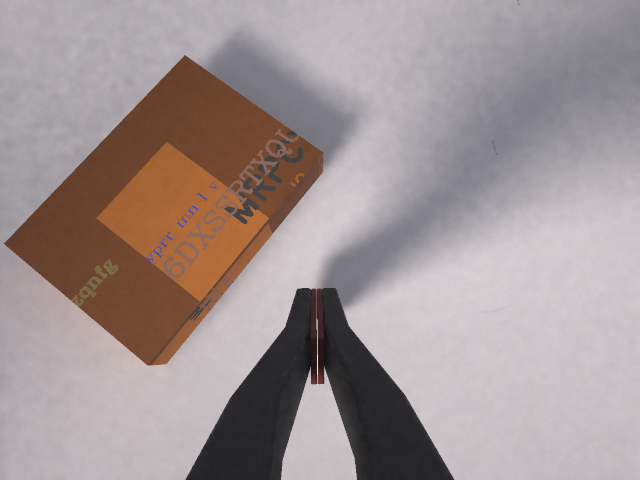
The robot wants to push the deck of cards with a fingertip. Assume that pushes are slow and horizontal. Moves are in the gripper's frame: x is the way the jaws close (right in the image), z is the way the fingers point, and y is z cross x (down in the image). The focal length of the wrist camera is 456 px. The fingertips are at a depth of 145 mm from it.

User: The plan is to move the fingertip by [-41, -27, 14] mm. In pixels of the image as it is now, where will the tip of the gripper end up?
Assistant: [193, 217]

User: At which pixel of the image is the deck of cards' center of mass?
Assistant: [175, 205]

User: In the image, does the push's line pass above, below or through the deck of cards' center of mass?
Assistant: Through it

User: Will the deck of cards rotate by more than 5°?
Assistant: No

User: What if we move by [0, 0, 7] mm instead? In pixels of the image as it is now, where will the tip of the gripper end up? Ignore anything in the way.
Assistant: [316, 298]

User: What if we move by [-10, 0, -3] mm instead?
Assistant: [283, 310]
